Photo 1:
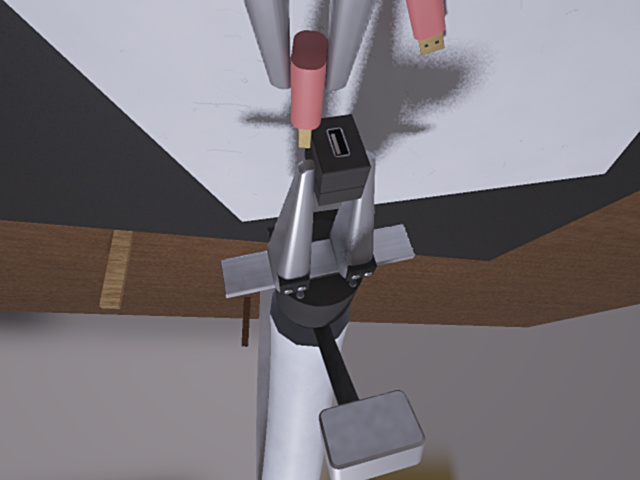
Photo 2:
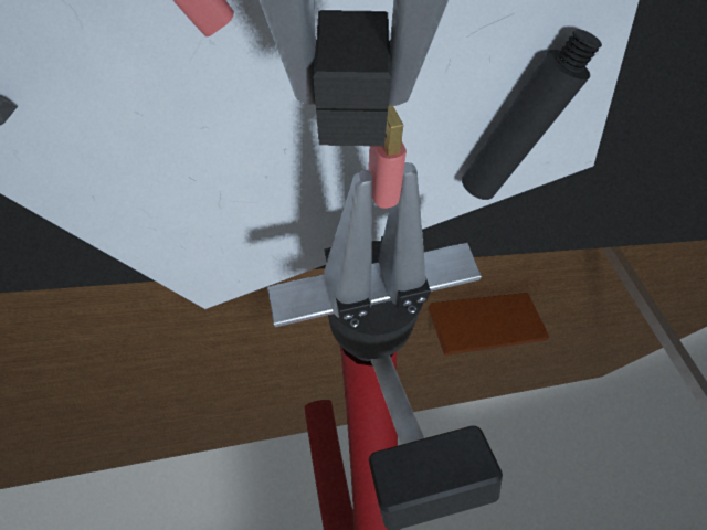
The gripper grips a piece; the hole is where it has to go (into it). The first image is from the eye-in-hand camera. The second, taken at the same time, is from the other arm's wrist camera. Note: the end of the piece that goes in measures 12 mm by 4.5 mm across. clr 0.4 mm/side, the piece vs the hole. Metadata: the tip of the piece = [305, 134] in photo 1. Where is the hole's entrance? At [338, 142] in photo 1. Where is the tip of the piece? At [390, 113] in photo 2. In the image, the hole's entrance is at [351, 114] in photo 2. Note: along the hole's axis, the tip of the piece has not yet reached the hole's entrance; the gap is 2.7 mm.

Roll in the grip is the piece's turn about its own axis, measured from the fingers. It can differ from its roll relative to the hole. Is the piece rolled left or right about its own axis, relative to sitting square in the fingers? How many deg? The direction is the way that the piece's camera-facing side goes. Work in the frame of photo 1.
Left, 3 degrees
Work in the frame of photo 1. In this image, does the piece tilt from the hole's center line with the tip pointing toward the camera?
No
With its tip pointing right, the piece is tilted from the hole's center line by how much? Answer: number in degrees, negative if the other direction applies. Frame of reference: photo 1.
0
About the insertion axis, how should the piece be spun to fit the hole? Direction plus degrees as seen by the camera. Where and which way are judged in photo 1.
CCW 17°
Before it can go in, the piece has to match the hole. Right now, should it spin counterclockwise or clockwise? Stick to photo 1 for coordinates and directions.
counterclockwise
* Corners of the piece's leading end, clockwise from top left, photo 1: [300, 121], [312, 122], [310, 148], [298, 147]
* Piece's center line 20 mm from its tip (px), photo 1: [307, 95]
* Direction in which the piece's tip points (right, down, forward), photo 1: [-0.07, 0.39, 0.92]
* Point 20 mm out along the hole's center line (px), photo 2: [351, 159]
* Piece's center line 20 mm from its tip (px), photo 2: [386, 159]
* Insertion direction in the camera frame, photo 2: [0.01, -0.47, -0.88]
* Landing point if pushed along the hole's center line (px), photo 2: [391, 106]
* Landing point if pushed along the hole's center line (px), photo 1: [305, 139]
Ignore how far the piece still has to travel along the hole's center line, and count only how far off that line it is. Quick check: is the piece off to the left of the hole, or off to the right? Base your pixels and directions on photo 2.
It's off to the right.
